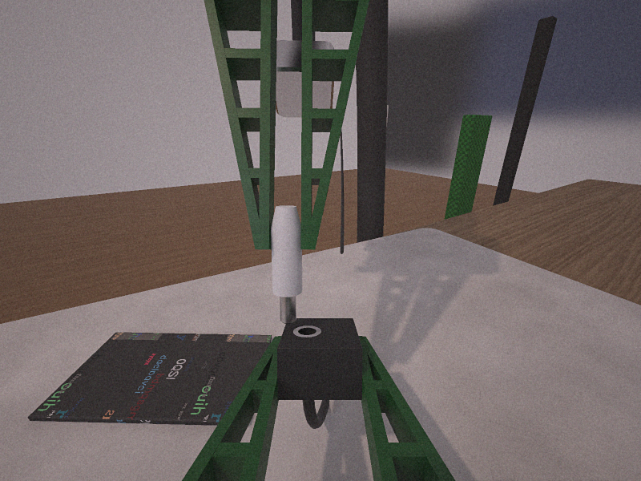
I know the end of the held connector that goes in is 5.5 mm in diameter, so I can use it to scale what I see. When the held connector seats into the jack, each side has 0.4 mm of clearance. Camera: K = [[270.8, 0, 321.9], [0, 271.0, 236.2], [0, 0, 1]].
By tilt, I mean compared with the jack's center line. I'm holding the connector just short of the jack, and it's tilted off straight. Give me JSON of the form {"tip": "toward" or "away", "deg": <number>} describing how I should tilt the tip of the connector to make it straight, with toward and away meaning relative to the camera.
{"tip": "toward", "deg": 8}
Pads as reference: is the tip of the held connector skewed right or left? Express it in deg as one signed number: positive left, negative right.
0
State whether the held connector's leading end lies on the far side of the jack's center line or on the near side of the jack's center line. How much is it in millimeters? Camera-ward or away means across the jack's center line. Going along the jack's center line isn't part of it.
0.7 mm to the far side
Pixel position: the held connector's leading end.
[288, 321]
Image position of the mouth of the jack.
[307, 331]
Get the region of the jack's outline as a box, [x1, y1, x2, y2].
[298, 327, 316, 335]
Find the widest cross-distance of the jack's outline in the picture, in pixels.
18
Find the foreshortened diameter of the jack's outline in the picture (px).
7
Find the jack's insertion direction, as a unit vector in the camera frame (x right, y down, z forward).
[0.00, 1.00, 0.06]
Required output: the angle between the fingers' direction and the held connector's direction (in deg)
15
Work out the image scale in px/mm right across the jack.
2.9
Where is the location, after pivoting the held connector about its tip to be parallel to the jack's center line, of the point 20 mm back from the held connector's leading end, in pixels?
[287, 262]
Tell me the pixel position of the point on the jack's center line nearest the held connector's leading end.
[307, 321]
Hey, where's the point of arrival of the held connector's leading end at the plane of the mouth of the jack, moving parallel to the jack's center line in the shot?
[288, 331]
